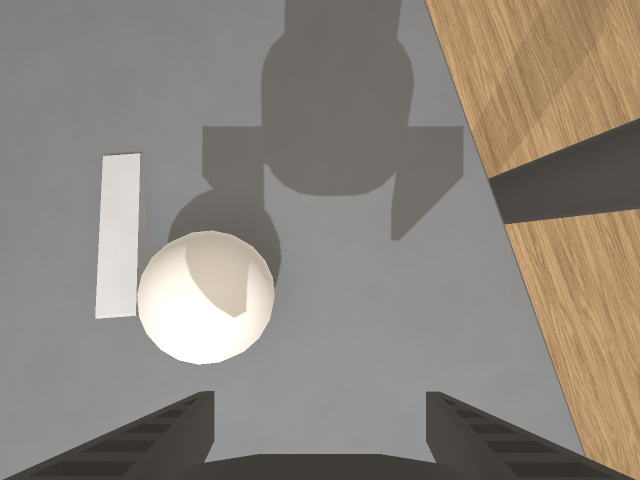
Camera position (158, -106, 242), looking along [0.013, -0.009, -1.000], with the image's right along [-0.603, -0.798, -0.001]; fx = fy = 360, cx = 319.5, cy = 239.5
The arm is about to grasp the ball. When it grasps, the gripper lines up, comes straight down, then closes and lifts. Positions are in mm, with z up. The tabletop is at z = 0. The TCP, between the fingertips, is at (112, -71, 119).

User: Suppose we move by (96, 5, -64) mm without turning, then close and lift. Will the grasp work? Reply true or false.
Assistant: false

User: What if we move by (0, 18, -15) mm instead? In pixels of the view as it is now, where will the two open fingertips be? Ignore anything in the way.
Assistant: (188, 426) and (376, 426)

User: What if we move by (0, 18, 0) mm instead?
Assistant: (171, 448) and (383, 448)

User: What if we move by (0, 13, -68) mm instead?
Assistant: (233, 369) and (369, 369)
